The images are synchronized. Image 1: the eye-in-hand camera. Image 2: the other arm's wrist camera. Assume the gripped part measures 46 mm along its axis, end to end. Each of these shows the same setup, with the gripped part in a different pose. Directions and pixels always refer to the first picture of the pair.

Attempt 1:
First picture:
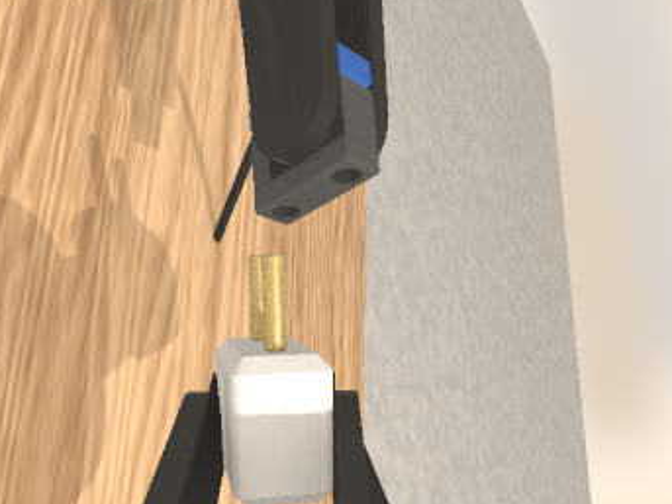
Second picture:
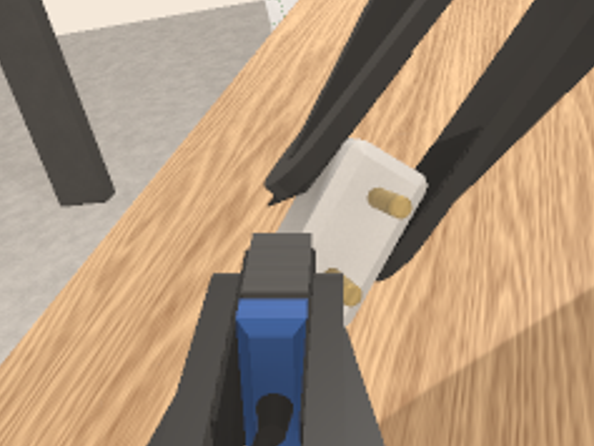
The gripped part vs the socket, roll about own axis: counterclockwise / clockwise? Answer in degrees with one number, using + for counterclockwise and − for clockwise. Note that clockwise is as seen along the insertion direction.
+32.5
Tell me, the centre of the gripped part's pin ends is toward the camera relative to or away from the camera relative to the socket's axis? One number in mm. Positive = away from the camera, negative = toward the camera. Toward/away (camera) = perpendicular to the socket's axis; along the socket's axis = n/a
-11.8
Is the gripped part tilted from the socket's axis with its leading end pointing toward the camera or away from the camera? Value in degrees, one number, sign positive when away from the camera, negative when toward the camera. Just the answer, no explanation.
-22.9
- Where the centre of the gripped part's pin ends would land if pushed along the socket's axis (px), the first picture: [259, 170]

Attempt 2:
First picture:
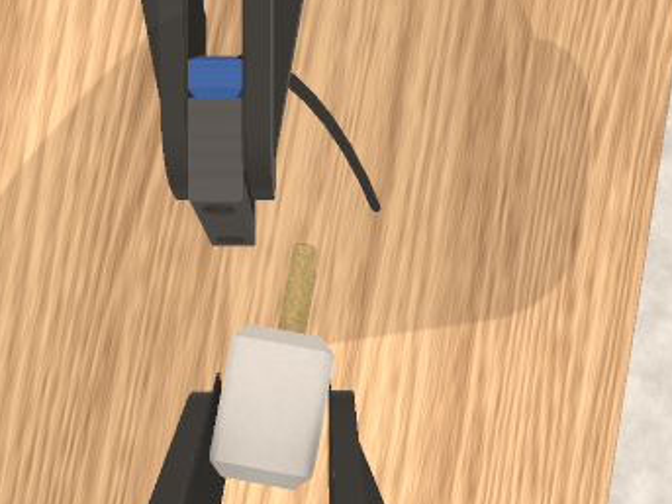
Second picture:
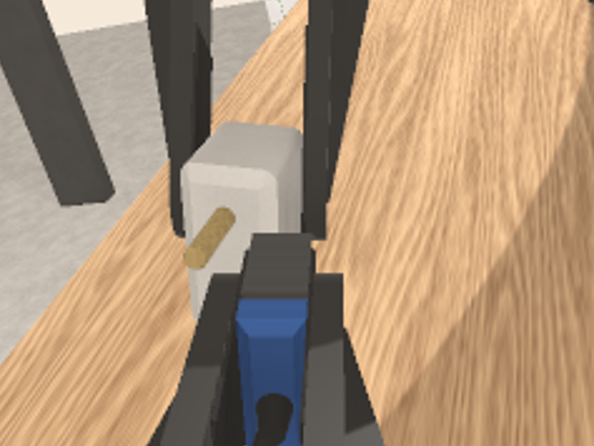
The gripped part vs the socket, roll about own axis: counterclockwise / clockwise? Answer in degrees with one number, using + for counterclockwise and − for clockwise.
+1.3
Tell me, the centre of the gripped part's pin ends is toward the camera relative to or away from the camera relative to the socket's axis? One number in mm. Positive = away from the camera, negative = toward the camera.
+2.6
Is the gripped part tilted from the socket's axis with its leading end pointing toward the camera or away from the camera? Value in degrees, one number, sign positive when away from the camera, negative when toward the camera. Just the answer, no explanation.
-1.3
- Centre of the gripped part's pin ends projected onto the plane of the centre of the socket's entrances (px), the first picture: [306, 231]

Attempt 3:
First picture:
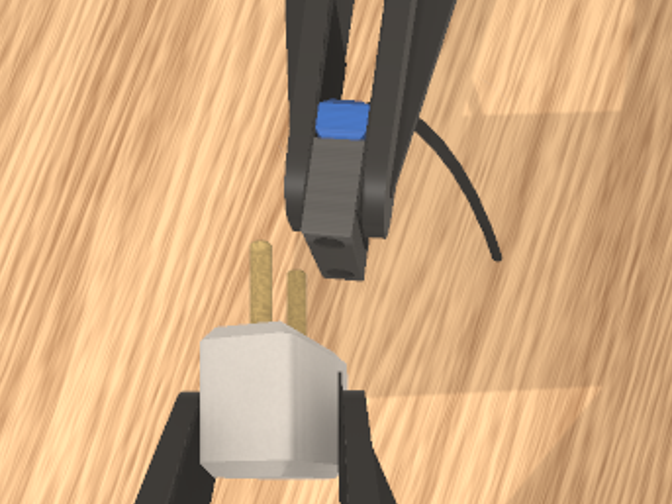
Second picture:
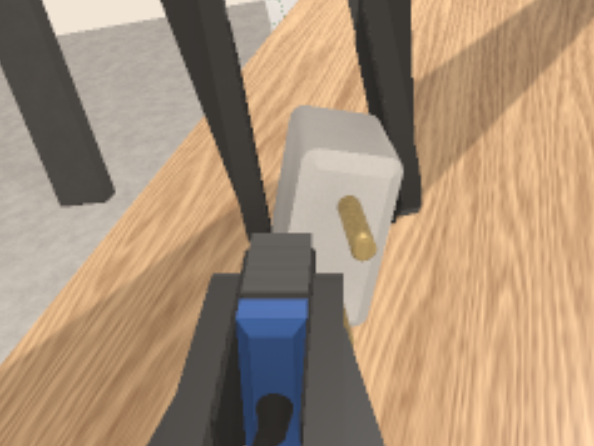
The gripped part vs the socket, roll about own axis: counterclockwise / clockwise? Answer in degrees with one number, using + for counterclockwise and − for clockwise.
+11.3
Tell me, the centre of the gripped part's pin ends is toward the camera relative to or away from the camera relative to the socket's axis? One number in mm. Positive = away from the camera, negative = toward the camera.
+1.6
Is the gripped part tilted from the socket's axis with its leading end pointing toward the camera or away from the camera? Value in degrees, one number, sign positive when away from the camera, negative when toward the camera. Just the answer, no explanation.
+1.9
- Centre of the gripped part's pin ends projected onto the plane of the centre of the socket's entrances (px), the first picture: [280, 253]

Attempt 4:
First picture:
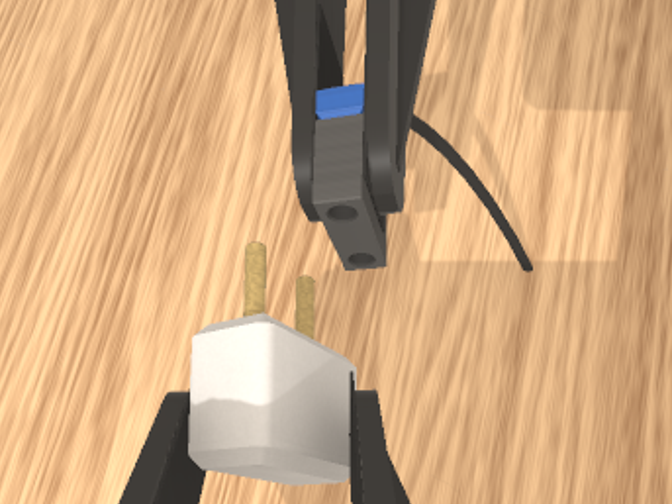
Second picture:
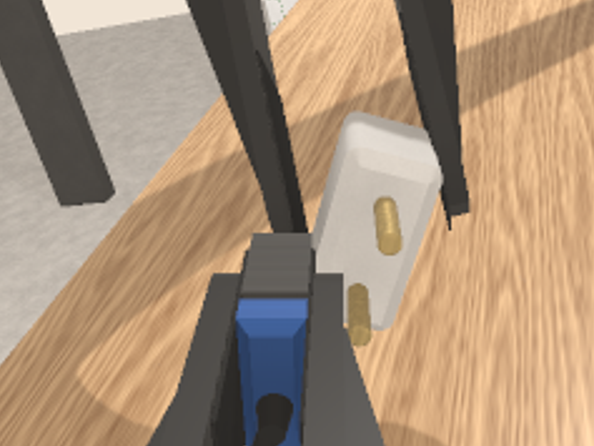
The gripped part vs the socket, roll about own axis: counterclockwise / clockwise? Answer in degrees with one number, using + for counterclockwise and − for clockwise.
+15.4
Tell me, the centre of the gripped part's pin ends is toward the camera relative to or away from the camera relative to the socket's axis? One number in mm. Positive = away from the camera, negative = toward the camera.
+4.2
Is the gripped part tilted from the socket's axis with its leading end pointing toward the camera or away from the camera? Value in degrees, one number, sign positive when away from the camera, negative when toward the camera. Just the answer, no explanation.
-3.2
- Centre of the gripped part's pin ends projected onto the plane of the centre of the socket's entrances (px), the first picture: [283, 245]
